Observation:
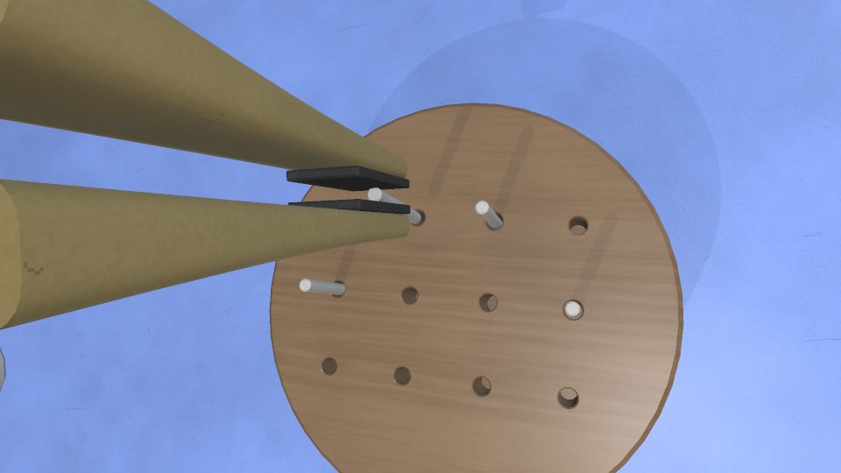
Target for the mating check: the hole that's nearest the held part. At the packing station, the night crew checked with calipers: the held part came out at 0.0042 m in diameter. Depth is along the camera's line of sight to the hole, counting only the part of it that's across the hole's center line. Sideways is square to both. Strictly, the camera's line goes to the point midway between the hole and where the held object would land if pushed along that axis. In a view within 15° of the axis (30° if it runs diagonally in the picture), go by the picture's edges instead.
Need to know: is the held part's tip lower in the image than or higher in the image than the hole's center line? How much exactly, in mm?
lower, 0.3 mm
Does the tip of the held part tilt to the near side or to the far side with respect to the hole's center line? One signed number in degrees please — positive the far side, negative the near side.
2
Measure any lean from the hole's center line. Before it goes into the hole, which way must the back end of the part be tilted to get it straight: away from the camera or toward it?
The back end must be tilted 2° away from the camera.
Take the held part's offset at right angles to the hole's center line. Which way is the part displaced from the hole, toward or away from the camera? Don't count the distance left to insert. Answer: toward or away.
toward
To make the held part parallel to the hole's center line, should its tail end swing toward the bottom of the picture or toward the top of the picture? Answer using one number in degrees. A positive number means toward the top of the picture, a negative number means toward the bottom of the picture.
1
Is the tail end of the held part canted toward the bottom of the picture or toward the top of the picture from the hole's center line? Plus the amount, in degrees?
down, 1°
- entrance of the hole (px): (416, 217)
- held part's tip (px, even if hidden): (415, 217)
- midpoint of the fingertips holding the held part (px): (380, 198)
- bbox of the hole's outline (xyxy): [408, 209, 424, 225]
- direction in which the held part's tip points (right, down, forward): [0.25, 0.11, 0.96]
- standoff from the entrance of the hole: 8.8 mm
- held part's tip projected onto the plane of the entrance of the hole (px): (422, 222)
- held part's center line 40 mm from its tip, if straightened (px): (373, 192)
